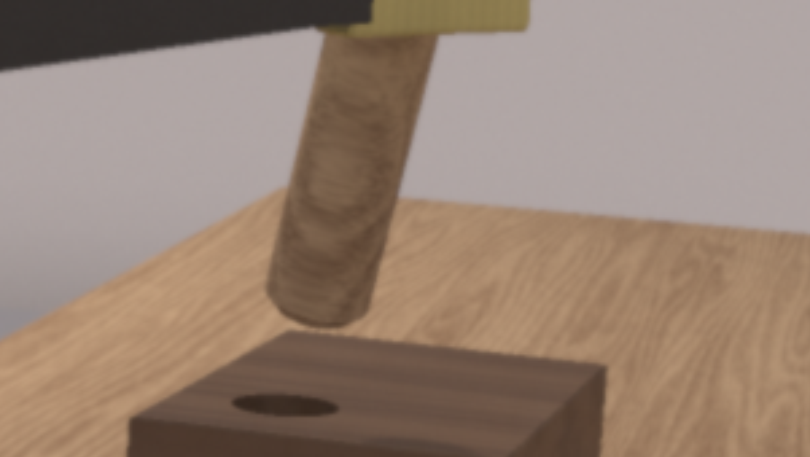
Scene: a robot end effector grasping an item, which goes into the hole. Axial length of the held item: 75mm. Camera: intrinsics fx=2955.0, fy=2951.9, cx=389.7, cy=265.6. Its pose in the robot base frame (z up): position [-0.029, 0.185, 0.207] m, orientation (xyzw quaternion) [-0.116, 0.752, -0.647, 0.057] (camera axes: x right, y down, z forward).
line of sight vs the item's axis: 66°

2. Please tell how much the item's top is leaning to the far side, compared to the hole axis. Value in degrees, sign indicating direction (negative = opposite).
-15

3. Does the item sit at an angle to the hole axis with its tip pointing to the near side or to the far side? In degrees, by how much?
15° to the far side

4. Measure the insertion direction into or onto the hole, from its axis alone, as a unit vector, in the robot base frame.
[0.00, 0.00, -1.00]
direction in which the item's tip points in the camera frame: [-0.23, 0.89, 0.39]
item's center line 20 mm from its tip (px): (350, 162)

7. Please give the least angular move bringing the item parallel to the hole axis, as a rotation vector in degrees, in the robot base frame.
[12, 13, 0]
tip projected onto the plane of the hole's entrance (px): (306, 408)

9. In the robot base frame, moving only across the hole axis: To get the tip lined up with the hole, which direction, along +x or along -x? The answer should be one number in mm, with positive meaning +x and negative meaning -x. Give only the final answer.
2.8

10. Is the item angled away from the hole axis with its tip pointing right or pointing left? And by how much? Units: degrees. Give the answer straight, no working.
9° left

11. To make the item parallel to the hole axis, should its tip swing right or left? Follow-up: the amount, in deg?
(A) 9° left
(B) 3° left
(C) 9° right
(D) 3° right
C
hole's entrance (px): (285, 405)
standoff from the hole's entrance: 11.9 mm

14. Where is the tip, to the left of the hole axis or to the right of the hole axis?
right

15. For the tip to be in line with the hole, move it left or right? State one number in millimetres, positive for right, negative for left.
-2.6
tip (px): (312, 312)
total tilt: 17°
